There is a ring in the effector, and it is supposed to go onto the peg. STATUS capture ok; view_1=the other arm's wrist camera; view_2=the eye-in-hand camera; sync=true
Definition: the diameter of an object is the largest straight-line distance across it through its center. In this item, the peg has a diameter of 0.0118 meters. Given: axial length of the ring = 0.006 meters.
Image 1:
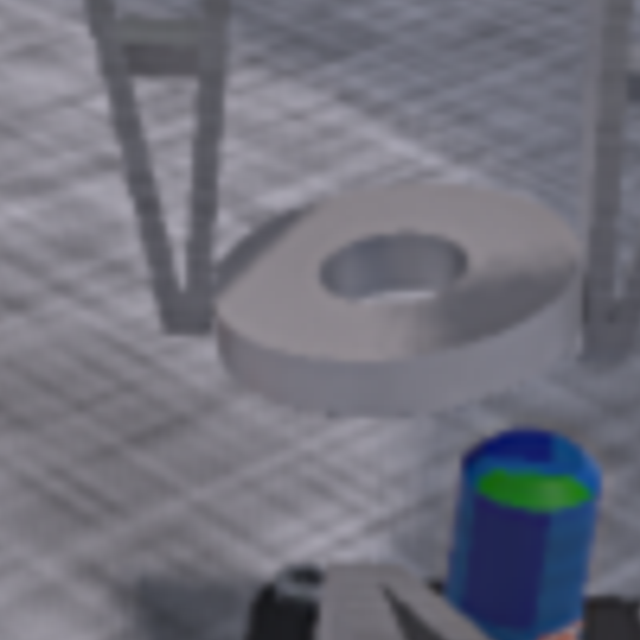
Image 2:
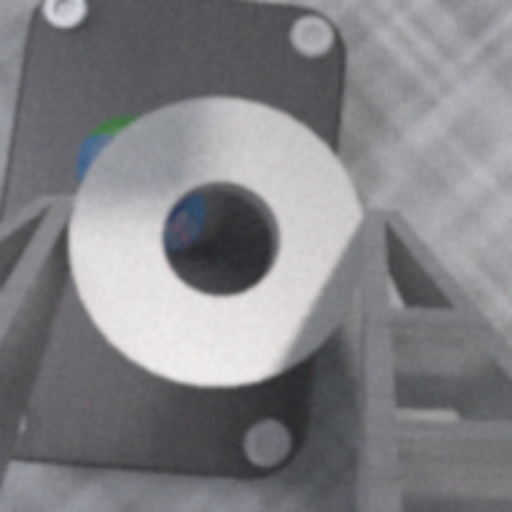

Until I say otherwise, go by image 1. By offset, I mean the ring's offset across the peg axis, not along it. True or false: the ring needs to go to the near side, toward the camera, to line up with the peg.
True
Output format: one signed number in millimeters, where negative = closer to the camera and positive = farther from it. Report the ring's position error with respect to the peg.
8.9
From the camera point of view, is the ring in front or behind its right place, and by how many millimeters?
Behind, 8.9 mm
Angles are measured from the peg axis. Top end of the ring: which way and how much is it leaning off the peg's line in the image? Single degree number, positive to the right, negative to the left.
-10°
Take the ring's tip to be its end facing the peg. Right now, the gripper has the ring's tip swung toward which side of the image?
Right
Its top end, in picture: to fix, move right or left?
right
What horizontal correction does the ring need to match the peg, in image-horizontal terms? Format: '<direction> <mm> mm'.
right 12.3 mm
